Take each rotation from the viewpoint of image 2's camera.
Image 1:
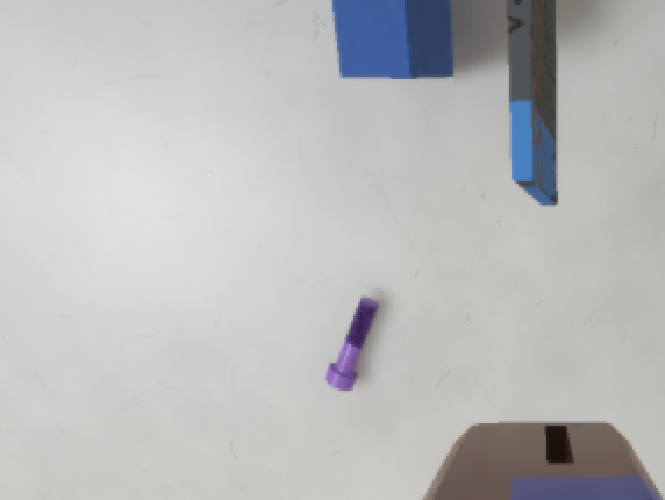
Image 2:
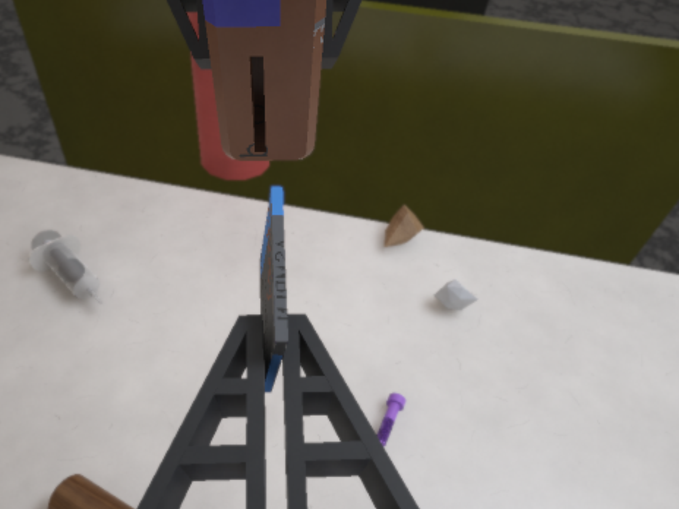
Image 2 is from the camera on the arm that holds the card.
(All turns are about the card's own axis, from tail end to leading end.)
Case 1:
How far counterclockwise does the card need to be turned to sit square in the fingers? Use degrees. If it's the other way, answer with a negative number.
7.0

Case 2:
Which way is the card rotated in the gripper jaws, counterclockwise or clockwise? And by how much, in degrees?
7.0° clockwise

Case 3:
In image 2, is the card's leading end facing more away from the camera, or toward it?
Away
